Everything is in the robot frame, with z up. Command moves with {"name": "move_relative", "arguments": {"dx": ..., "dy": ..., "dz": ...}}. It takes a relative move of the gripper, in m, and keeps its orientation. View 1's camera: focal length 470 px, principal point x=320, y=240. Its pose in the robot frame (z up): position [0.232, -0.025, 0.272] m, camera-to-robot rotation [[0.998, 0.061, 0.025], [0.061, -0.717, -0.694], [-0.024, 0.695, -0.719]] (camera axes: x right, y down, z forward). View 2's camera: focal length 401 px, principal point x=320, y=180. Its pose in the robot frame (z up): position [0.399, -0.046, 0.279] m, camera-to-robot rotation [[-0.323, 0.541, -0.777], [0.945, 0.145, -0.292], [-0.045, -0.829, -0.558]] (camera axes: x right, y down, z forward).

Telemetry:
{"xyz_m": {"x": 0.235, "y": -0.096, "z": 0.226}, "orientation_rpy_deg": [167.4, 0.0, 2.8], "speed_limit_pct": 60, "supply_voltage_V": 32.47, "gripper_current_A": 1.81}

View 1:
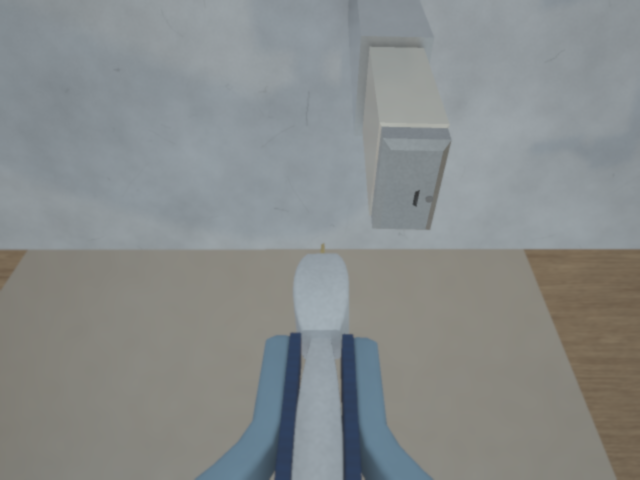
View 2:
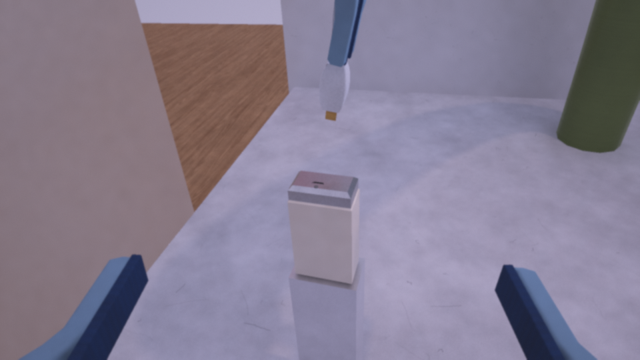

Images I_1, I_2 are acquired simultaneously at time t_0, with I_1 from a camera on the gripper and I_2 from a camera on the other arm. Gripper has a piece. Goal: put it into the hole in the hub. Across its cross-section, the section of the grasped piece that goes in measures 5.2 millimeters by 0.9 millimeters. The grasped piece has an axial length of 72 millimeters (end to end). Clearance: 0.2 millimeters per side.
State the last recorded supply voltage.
32.47 V
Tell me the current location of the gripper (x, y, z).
{"x": 0.235, "y": -0.096, "z": 0.226}
